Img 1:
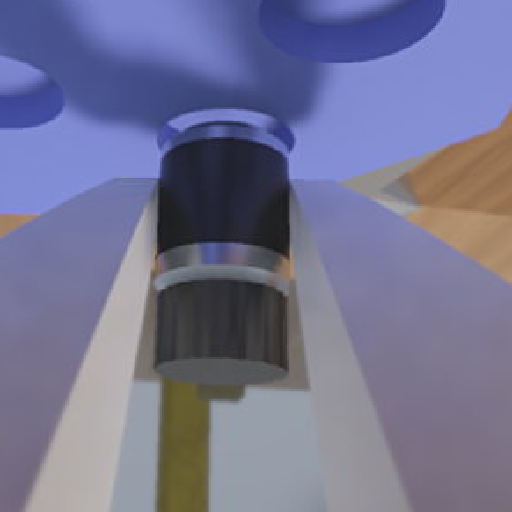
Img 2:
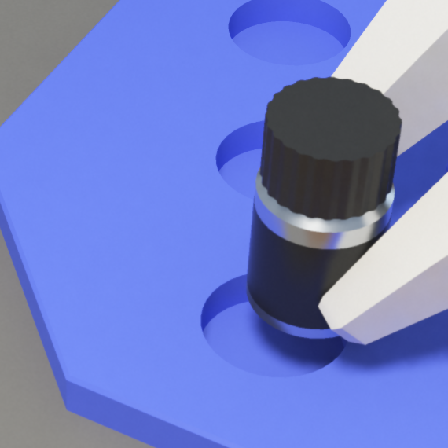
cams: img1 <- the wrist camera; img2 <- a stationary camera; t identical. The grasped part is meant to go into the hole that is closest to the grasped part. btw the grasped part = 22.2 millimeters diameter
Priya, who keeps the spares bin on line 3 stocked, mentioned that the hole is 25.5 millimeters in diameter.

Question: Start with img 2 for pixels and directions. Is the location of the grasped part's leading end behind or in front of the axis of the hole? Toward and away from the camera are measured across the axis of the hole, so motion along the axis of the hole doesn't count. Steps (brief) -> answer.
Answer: Img 2: leading end at [310, 299], hole at [274, 322]
Img 1: leading end at [224, 145], hole at [225, 142]
Let g be the gap along the axis, d the offset away from img 2's camera, and s the offset to the right in img 2
s ≈ 5.5 mm
In img 2 it looks 4.6 mm out along the axis: 0.7 g + 0.71 d - 0.01 s = 4.6
In img 1 it looks 0.4 mm out along the axis: 0.89 g - 0.2 d - 0.41 s = 0.4
Solving: g = 3.6 mm, d = 3.0 mm
=> behind
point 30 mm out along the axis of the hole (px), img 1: [222, 300]
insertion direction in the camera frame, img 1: [0.04, -0.92, 0.40]
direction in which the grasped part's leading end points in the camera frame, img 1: [0.04, -0.92, 0.40]
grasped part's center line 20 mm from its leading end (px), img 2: [321, 212]
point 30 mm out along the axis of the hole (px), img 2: [289, 191]
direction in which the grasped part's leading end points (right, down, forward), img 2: [0.02, 0.73, 0.68]
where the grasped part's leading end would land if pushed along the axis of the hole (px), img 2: [308, 314]
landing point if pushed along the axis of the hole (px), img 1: [224, 126]
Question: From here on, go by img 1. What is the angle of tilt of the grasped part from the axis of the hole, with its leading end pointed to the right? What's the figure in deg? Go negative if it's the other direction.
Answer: 0
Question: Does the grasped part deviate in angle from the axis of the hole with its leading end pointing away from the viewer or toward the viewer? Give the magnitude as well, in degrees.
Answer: 0°
